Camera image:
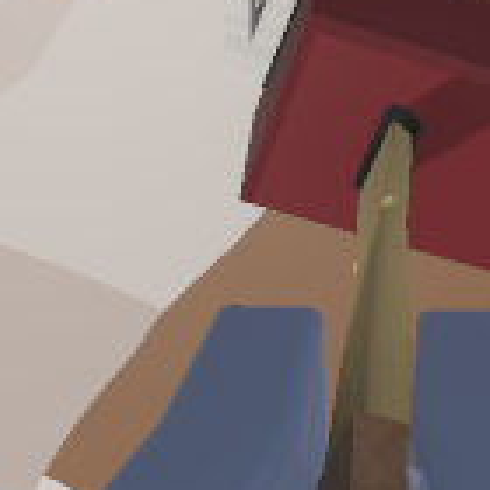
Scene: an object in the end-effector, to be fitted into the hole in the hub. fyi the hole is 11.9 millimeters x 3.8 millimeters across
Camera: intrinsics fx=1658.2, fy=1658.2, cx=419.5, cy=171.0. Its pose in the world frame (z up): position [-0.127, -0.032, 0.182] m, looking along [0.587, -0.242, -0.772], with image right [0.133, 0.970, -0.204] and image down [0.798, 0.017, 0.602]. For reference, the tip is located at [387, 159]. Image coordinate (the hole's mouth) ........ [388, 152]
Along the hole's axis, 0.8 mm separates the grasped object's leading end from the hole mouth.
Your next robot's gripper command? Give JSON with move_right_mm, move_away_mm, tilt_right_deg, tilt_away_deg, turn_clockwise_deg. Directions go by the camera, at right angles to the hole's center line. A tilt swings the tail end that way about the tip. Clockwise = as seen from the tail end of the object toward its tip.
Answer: {"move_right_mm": 0.1, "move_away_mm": -0.2, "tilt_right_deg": 0, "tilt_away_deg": 0, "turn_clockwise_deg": 0}

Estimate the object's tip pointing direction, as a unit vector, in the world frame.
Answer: [-0.07, -0.16, -0.98]

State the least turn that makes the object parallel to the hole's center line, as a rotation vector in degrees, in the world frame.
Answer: [0, 0, 0]

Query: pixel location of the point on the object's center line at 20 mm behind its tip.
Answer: [377, 298]

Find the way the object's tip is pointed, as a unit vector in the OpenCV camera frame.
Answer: [0.03, -0.65, 0.76]

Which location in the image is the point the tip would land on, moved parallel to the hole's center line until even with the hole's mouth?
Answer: [388, 154]

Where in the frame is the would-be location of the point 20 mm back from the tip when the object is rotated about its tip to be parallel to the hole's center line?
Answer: [378, 298]
